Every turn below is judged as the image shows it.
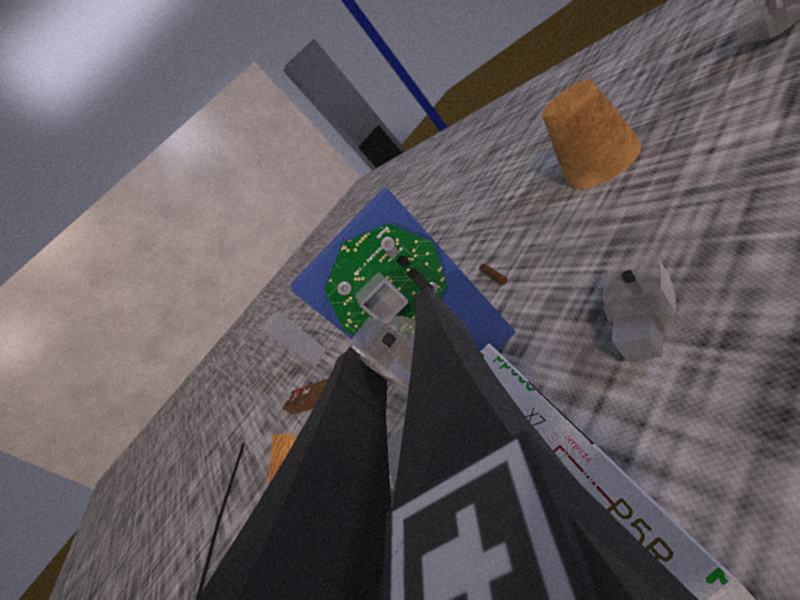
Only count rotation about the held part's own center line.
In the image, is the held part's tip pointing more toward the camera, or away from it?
Away
